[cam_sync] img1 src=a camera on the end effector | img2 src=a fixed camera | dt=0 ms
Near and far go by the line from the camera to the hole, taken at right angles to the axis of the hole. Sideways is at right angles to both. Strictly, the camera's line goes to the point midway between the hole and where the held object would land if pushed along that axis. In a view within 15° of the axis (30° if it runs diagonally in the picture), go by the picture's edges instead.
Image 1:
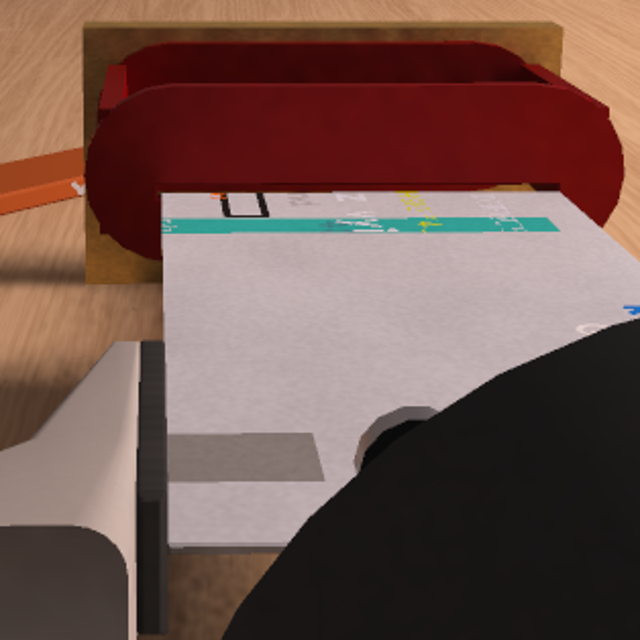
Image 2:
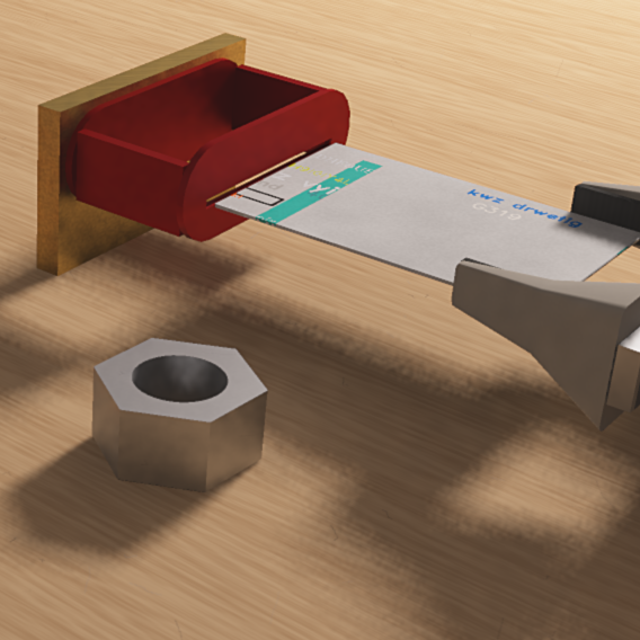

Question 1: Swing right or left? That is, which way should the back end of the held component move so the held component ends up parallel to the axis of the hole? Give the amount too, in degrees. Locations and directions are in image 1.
0 degrees
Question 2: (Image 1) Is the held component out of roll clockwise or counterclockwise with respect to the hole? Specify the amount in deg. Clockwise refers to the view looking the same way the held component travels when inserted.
0 degrees
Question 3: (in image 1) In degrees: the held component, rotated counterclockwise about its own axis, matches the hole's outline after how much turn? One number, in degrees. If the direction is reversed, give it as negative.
0
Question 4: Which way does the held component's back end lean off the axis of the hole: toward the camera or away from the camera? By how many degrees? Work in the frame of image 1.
0 degrees
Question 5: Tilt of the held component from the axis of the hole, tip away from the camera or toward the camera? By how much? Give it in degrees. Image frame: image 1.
0 degrees
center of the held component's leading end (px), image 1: (360, 195)
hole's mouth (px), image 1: (358, 191)
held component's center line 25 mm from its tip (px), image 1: (395, 255)
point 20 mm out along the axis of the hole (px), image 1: (383, 238)
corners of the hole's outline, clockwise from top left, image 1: (161, 186), (554, 184), (553, 197), (161, 198)
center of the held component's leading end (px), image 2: (277, 173)
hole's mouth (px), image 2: (271, 171)
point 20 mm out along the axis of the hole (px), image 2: (339, 193)
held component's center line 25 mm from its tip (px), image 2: (362, 200)
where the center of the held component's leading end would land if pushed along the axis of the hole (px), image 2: (271, 171)
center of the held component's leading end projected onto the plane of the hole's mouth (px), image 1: (358, 191)
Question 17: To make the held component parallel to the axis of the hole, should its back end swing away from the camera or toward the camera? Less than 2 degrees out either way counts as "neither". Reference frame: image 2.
neither
